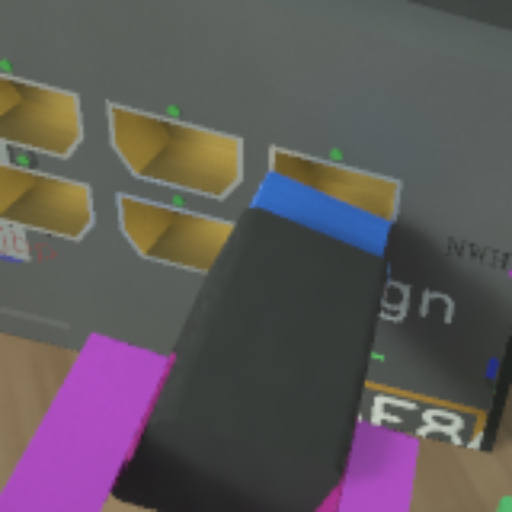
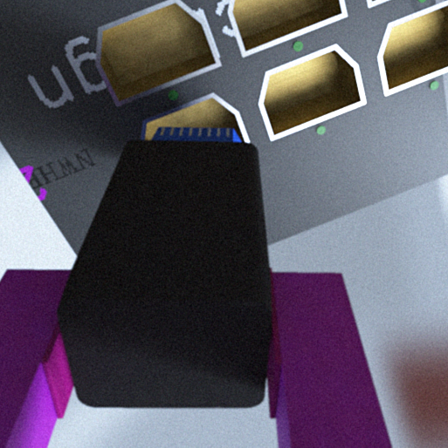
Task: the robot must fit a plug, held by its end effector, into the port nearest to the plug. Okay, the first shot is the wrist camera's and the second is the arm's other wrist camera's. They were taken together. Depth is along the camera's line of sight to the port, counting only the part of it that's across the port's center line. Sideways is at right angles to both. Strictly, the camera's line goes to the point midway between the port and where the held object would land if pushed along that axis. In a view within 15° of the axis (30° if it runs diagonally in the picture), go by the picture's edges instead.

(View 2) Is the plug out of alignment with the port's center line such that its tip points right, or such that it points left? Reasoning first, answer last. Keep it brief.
Tip at (196, 156)
30 mm back along its center line: (183, 252)
If it were straight, that would be at (217, 239)
The difference has a component of 35.9 px left
At about 6.93 px/mm, that's 35.9 / 6.93 = 5.2 mm
Its back end leans asin(5.2 / 30) = 10° that way, so its tip points right
So: Right

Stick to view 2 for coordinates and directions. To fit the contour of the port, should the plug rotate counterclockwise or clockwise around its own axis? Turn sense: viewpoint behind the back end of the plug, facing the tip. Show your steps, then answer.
Across its tip, its midline runs from (145, 155) to (247, 157)
Matched to the port, that would run from (149, 171) to (245, 141)
So it's rolled about 20° clockwise
So: Counterclockwise

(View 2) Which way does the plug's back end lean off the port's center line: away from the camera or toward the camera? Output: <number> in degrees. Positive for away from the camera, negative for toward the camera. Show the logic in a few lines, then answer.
Tip at (196, 156)
30 mm back along its center line: (183, 252)
If it were straight, that would be at (217, 239)
The difference has a component of 5.8 px away from the camera
At about 5.66 px/mm, that's 5.8 / 5.66 = 1.0 mm
Its back end leans asin(1.0 / 30) = 2° that way, so its tip points toward the camera
So: 2

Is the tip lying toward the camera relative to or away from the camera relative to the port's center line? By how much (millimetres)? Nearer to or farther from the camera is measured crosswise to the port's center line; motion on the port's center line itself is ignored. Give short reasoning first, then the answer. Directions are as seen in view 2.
View 2: tip at (196, 156), port at (191, 137)
View 1: tip at (315, 221), port at (333, 196)
Let g be the gap along the axis, d the offset away from view 2's camera, and s the offset to the right in view 2
s ≈ 0.1 mm
In view 2 it looks 3.8 mm out along the axis: 0.38 g + 0.93 d = 3.8
In view 1 it looks 4.9 mm out along the axis: 0.69 g - 0.71 d + 0.14 s = 4.9
Solving: g = 7.9 mm, d = 0.8 mm
So: 0.8 mm away
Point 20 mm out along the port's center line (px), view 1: (284, 274)
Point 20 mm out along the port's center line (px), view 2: (201, 179)
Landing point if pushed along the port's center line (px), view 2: (193, 141)
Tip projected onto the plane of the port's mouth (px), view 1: (334, 192)
